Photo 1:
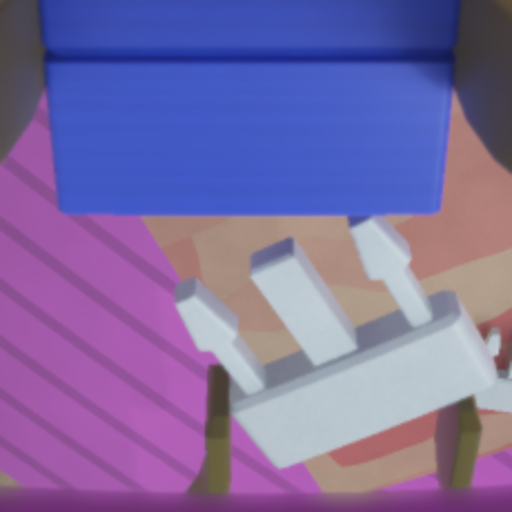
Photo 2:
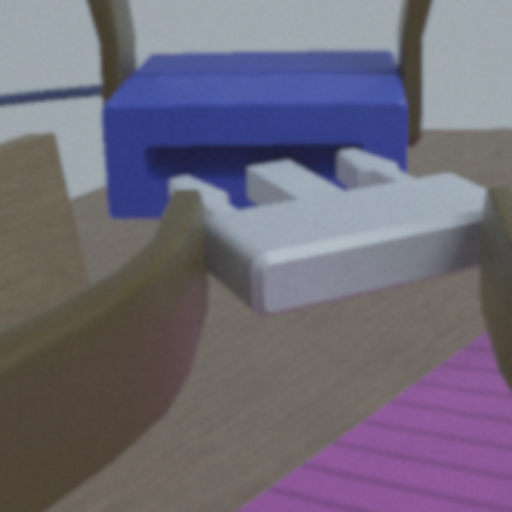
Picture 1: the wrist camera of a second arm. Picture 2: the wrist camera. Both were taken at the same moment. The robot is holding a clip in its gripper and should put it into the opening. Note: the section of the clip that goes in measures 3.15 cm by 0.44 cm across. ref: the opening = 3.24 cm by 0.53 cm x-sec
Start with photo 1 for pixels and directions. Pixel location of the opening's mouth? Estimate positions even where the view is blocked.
(249, 176)
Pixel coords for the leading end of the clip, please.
(270, 253)
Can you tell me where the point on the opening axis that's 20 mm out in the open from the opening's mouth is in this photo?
(249, 301)
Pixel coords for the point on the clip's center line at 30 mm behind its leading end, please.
(370, 396)
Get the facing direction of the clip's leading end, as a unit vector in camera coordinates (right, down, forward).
[-0.49, -0.79, -0.37]
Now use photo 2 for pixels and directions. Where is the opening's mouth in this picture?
(253, 161)
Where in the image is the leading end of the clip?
(266, 178)
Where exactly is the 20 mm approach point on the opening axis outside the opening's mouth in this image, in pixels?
(242, 204)
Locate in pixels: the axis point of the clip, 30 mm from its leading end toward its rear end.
(379, 247)
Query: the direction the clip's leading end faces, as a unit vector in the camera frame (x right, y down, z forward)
[-0.48, -0.33, 0.81]
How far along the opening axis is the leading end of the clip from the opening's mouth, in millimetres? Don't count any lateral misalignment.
11.3 mm
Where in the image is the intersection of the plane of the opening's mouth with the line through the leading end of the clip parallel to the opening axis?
(271, 155)
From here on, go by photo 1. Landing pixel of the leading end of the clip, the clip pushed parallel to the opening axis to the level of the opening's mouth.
(271, 180)
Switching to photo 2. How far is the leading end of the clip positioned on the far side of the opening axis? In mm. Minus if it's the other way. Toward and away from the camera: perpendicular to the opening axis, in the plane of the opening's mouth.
-1.5
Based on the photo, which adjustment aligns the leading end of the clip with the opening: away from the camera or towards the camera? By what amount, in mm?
away, 1.5 mm
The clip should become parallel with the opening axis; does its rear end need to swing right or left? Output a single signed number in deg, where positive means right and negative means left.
-28
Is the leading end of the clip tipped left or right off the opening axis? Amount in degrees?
left, 28°
